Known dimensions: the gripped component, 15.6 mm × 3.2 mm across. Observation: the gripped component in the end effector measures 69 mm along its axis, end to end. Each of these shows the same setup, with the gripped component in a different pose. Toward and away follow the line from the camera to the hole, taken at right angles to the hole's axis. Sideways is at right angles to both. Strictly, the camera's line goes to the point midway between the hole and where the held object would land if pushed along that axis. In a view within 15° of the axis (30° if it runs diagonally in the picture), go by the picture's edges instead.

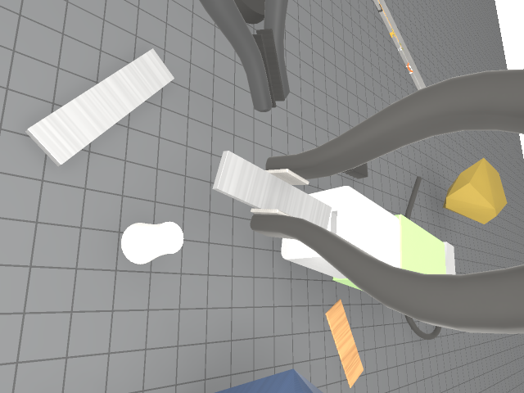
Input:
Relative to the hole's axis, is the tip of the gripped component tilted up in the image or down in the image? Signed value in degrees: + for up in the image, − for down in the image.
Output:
+0.3

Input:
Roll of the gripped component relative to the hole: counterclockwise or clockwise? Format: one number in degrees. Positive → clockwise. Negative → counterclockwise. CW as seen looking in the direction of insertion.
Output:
+11.0

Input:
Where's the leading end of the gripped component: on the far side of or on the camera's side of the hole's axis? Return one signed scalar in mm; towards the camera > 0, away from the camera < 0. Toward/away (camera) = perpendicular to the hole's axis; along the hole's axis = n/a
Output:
-0.1

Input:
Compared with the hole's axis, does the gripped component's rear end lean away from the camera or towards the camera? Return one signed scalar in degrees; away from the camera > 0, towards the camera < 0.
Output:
-0.2

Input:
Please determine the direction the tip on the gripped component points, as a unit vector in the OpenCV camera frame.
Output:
[0.69, 0.33, 0.64]

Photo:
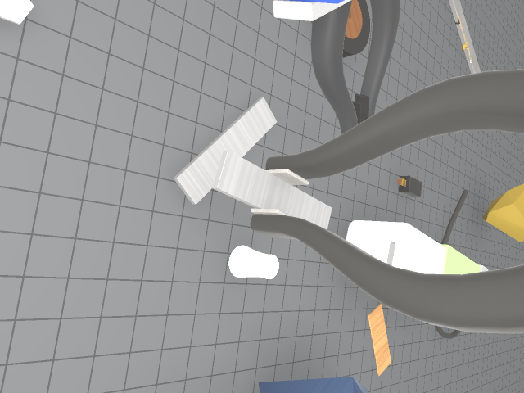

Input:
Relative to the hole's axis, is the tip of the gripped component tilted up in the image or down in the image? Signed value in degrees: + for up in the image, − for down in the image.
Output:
0.0

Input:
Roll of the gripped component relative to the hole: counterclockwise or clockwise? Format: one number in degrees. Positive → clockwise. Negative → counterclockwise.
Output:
0.0

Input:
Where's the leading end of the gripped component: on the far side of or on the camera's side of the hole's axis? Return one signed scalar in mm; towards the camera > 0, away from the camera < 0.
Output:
0.0

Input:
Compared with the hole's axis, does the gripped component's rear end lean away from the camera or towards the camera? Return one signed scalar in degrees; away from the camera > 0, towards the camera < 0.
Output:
0.0

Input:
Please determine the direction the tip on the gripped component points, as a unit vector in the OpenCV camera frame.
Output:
[0.69, 0.34, 0.64]

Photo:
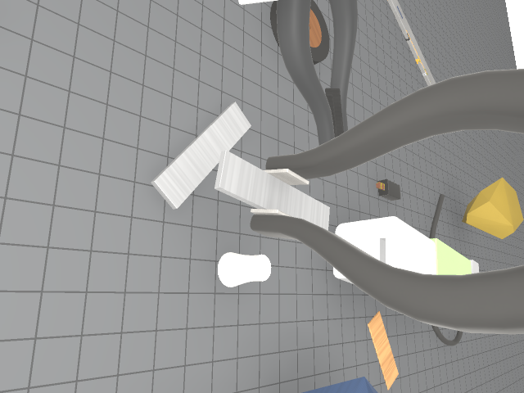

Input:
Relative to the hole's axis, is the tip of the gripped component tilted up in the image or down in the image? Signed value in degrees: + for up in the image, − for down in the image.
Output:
+0.2

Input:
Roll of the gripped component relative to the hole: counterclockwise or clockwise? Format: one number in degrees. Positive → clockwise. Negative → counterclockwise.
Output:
0.0

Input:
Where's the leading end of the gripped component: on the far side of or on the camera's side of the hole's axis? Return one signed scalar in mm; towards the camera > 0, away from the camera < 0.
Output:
-0.1

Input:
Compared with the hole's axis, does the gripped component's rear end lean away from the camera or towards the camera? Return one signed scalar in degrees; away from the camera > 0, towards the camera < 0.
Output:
0.0

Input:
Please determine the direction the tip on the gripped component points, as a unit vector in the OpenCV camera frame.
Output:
[0.69, 0.34, 0.64]

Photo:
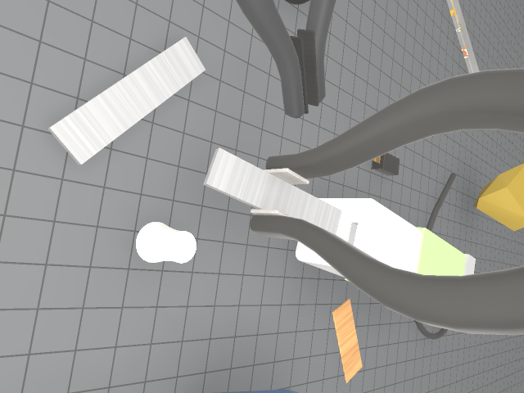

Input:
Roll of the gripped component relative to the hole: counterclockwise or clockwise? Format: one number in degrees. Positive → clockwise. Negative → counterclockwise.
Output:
+0.6

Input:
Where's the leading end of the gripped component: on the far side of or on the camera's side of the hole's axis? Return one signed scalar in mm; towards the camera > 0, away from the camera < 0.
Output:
-1.9

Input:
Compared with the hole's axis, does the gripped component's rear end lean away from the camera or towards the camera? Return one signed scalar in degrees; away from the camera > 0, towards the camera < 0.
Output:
+11.7

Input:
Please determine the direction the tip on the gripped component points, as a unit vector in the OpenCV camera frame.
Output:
[0.80, 0.38, 0.47]

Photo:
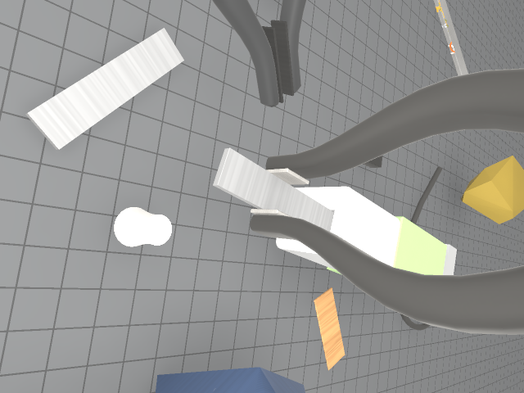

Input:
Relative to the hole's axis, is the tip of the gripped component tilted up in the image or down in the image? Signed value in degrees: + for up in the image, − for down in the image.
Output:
-2.1

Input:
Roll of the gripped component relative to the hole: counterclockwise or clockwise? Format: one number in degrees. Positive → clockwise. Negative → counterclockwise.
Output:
0.0

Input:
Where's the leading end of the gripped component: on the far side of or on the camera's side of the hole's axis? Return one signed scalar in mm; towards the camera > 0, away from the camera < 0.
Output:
+2.3

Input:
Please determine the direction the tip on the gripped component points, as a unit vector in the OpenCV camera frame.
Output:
[0.68, 0.37, 0.63]

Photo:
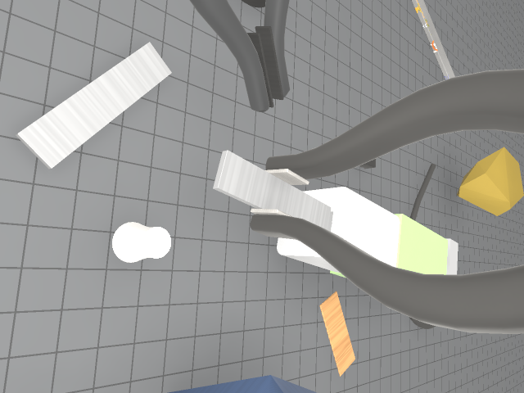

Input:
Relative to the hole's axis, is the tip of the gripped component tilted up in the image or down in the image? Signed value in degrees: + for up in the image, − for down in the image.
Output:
-2.0

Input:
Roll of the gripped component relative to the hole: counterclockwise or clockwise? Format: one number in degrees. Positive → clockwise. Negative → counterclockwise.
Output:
+1.3

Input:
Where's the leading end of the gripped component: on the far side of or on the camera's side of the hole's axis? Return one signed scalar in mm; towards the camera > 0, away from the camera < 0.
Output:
+0.9

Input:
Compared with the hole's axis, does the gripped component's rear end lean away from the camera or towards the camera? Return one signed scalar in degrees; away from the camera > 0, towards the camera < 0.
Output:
-0.3

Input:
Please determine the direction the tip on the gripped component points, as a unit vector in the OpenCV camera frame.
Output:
[0.69, 0.34, 0.64]

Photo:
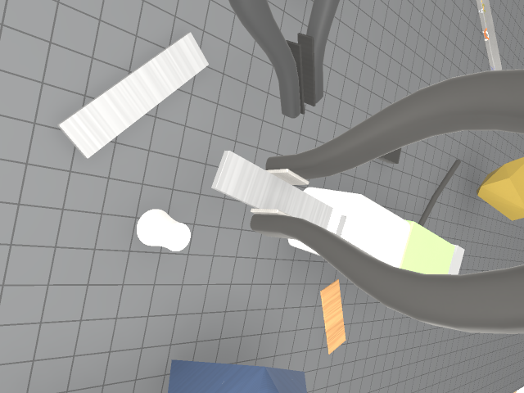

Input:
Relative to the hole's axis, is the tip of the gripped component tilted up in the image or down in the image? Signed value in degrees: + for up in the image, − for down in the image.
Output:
-1.6

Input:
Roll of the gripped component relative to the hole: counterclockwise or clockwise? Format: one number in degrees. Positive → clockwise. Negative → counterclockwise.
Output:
-1.6

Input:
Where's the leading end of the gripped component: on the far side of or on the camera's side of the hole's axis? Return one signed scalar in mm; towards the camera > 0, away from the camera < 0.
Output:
+2.6

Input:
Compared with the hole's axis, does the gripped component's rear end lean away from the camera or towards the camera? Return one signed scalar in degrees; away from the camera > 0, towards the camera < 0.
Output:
+0.8

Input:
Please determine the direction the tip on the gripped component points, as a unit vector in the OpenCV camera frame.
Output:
[0.69, 0.34, 0.64]

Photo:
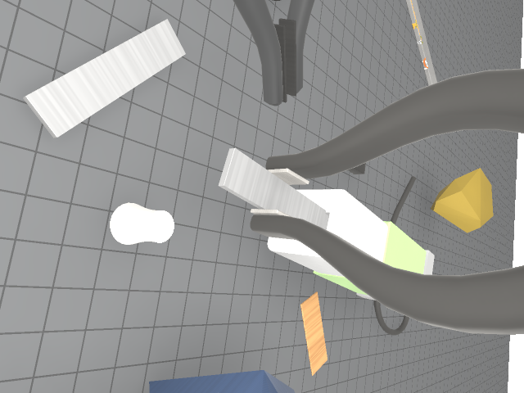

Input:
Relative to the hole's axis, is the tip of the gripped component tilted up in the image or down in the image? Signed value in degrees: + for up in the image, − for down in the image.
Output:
0.0

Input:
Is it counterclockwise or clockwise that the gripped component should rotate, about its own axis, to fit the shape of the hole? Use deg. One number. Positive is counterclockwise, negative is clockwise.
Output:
0.0

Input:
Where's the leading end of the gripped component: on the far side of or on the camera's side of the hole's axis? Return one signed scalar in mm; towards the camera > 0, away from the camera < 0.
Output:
-0.1

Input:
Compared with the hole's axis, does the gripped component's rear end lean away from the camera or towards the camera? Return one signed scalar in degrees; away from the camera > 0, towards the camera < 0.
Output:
+0.2

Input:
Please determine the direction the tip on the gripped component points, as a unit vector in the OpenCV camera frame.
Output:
[0.62, 0.37, 0.70]
